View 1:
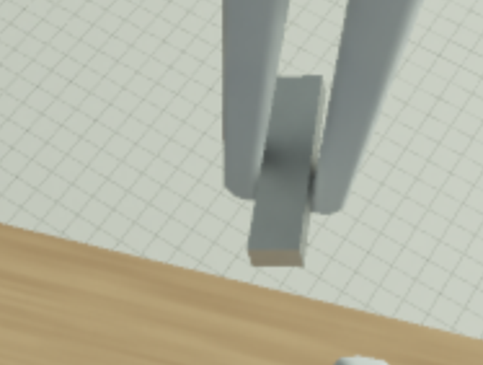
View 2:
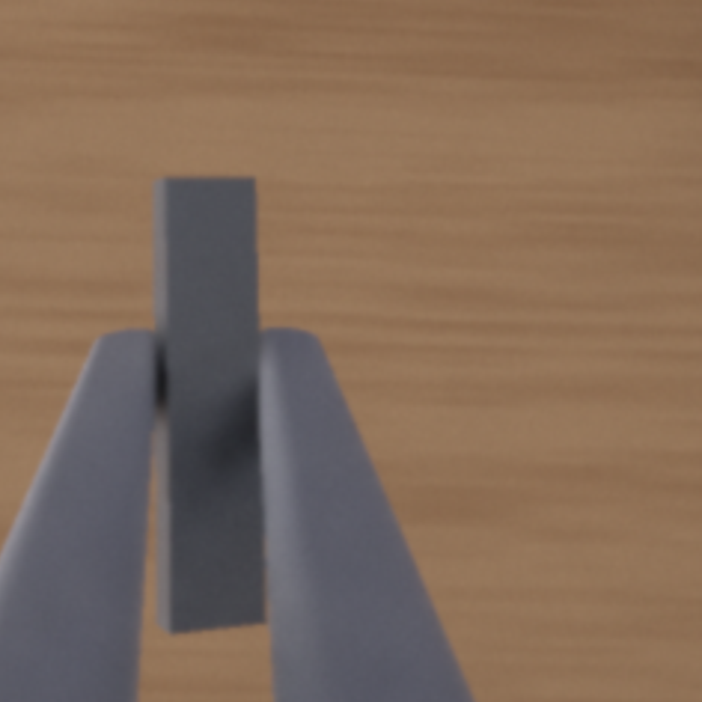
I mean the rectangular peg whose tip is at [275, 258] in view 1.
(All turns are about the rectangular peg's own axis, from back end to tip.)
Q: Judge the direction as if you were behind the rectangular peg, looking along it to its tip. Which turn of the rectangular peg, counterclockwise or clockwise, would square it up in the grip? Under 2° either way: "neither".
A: Counterclockwise
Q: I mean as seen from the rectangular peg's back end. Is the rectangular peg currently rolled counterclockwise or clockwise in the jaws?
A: Clockwise
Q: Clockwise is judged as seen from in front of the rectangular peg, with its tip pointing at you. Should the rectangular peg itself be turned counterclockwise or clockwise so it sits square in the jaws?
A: Clockwise
